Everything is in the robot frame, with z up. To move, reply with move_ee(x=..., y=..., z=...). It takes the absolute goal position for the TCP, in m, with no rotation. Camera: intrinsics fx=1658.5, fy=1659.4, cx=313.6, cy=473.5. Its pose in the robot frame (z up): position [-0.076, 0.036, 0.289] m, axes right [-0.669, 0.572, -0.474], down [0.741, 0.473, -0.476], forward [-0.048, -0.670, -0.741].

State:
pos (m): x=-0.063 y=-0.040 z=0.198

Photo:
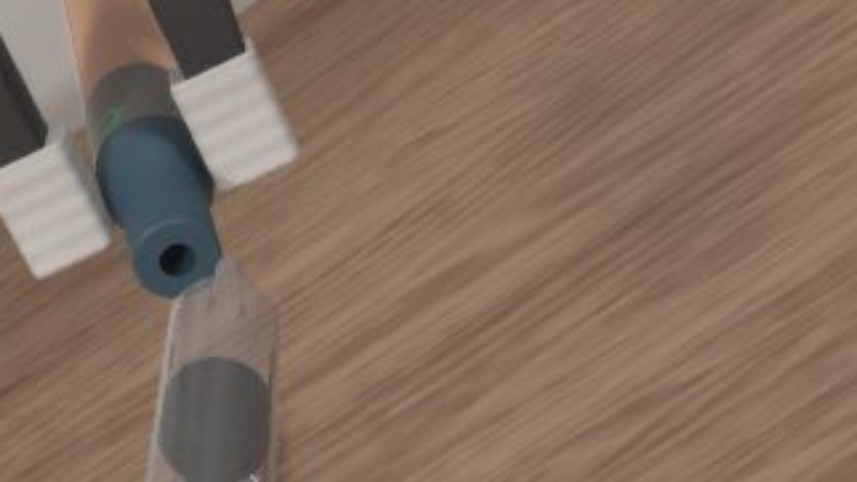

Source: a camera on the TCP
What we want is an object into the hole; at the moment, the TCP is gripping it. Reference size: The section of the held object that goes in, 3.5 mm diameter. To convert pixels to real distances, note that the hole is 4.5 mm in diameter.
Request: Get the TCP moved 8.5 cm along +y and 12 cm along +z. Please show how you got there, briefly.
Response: Now at x=-0.063 y=-0.040 z=0.198
Move by x=0.000 y=0.085 z=0.120
x: -0.063 + 0.000 = -0.063
y: -0.040 + 0.085 = 0.045
z: 0.198 + 0.120 = 0.318
Answer: move_ee(x=-0.063, y=0.045, z=0.318)
